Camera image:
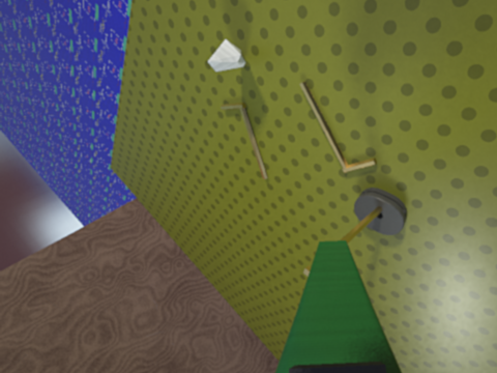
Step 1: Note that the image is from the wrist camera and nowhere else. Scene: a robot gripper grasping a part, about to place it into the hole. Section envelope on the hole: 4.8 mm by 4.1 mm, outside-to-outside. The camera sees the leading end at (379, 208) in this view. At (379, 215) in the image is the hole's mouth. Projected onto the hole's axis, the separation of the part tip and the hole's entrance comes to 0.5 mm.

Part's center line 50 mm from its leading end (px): (319, 263)
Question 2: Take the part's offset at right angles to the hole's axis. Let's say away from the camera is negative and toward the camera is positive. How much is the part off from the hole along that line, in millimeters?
+5 mm
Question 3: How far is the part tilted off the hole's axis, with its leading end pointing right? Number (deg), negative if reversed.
12.3
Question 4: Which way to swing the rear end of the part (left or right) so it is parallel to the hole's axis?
Right
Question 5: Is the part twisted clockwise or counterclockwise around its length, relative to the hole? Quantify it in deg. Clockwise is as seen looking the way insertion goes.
Can't tell exactly from this view: somewhere between 22.0° clockwise and 26.0° counterclockwise. A closer look or another angle would help.
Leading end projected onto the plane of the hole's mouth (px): (380, 208)
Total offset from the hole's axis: 5 mm
